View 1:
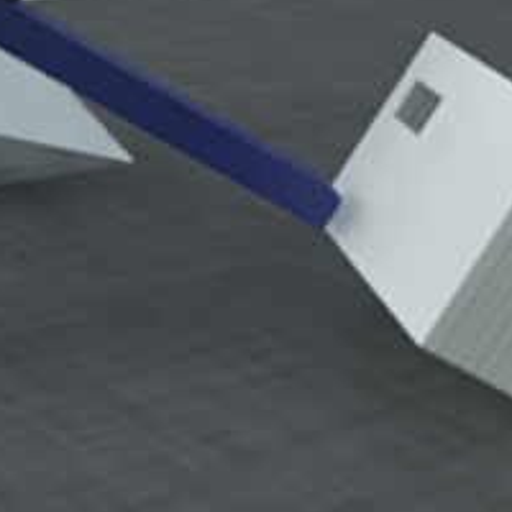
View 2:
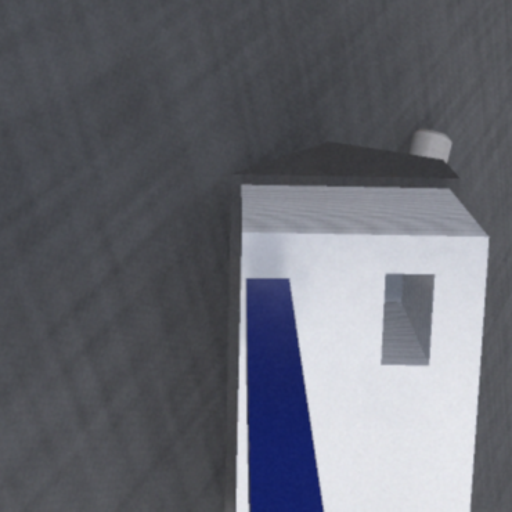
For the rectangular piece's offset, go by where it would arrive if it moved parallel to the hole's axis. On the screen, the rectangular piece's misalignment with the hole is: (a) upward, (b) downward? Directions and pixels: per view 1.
(b) downward
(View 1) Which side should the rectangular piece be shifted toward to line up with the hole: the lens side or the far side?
the lens side
